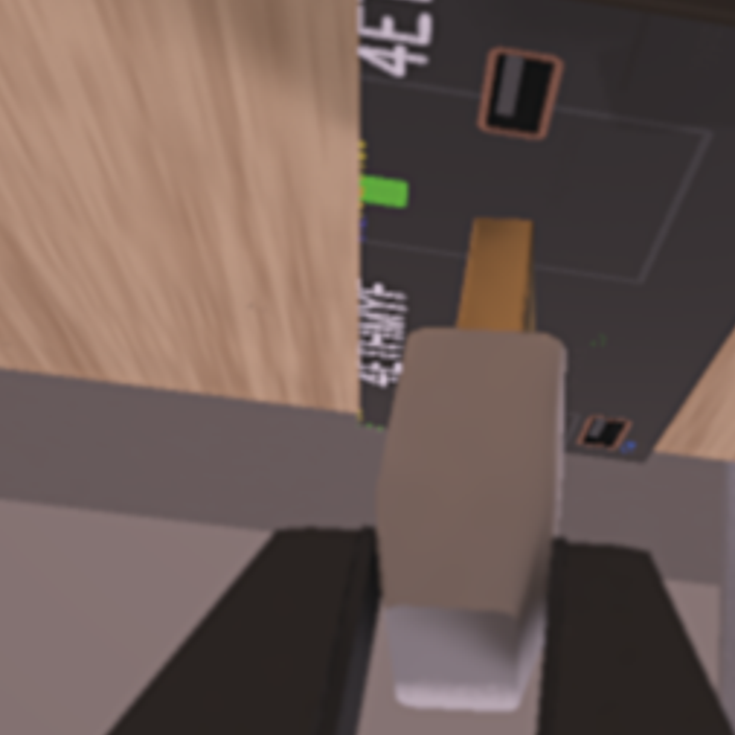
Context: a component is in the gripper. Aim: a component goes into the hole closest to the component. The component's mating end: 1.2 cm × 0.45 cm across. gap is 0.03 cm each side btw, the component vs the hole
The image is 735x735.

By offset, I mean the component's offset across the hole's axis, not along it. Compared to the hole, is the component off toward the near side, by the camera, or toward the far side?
Toward the near side, 0.9 mm.
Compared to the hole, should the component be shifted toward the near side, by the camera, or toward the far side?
Toward the far side, 0.9 mm.
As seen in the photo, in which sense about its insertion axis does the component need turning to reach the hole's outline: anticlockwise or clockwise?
clockwise
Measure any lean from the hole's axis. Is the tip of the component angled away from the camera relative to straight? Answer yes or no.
yes
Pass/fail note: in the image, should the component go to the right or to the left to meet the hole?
To the left
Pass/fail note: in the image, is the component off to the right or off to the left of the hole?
Off to the right
